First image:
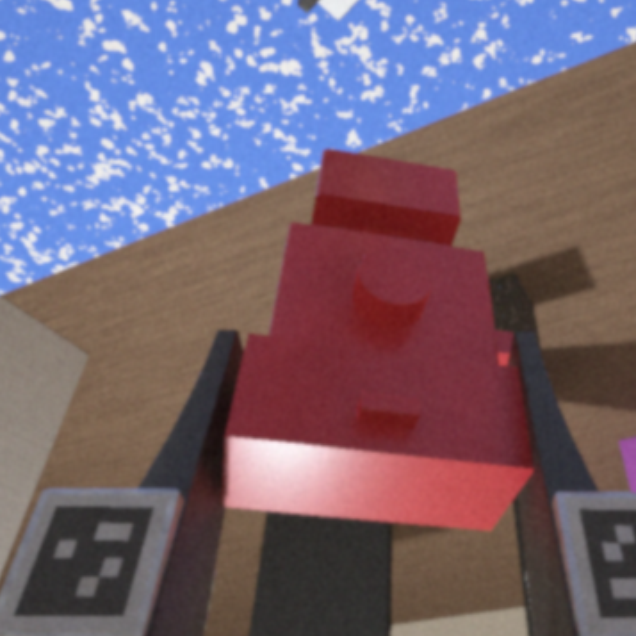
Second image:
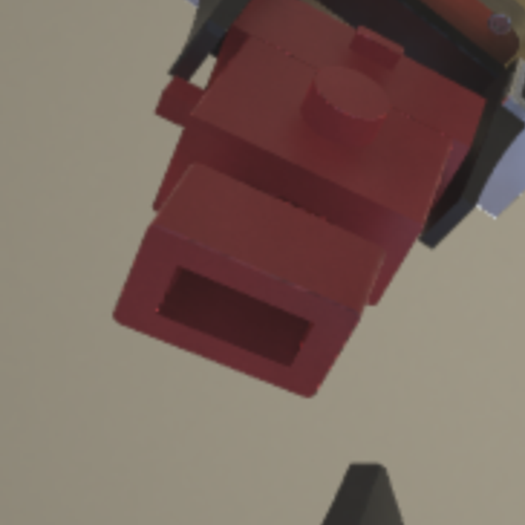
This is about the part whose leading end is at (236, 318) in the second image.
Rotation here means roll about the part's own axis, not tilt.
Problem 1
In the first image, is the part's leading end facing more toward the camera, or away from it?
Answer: Away
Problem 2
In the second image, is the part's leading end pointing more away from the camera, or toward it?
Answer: Toward
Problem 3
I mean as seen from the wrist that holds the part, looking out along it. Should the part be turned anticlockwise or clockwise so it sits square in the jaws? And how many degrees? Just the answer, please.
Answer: 11.1° anticlockwise
